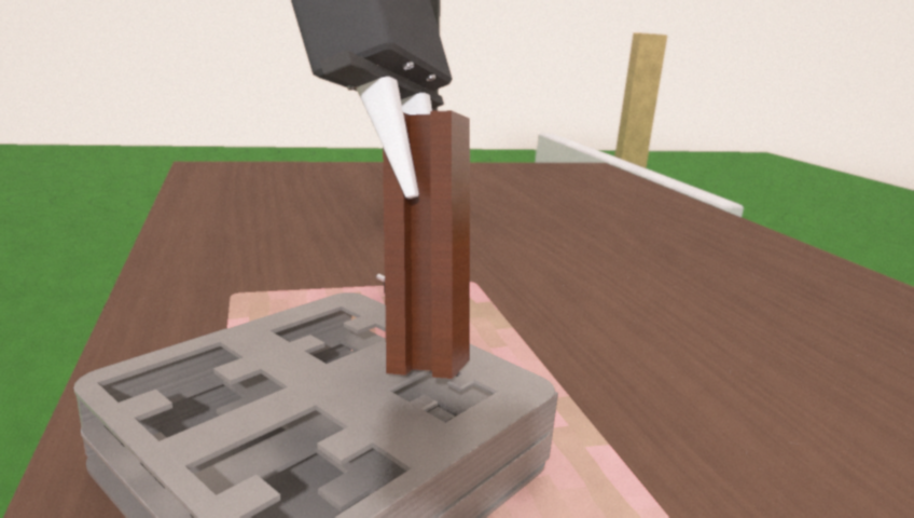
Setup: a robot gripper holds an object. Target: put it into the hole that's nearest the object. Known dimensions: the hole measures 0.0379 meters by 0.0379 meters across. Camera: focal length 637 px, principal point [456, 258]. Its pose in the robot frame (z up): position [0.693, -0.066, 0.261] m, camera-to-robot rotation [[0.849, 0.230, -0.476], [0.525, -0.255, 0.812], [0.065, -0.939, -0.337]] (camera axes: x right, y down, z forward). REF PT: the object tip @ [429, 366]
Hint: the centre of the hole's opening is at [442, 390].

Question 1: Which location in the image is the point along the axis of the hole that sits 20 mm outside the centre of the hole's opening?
[445, 355]

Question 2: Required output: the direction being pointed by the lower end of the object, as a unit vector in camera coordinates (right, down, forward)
[0.00, 0.99, 0.11]

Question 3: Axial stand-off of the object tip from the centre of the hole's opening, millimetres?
9.2 mm

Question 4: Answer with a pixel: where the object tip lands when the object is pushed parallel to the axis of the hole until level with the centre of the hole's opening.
[428, 382]

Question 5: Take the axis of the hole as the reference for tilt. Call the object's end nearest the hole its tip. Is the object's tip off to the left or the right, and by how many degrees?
The right, 4°

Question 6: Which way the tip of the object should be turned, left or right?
It should be turned to the left.

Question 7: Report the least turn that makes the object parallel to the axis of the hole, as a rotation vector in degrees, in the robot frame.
[9, 10, 0]

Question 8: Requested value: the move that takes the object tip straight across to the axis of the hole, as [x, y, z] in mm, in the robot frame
[10.0, -1.8, 0.0]

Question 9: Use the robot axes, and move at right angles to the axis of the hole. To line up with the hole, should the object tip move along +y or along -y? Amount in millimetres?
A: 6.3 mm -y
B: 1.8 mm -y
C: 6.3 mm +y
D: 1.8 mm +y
B

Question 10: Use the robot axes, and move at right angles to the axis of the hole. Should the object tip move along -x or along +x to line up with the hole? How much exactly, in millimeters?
+x, 10.0 mm

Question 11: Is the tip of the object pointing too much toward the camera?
Yes

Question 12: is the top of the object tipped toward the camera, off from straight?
no

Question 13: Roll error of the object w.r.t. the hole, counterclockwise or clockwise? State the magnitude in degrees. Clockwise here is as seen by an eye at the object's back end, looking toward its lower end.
Counterclockwise, 26°

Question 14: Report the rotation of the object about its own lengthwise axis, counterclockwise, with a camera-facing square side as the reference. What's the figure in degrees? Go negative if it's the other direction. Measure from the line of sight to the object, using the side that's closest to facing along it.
-18

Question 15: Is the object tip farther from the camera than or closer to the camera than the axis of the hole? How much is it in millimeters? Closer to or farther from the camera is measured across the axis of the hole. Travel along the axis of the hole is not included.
Farther, 6.8 mm

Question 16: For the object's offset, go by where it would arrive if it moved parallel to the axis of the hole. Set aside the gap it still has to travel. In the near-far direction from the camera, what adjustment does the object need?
Move it nearer the camera.
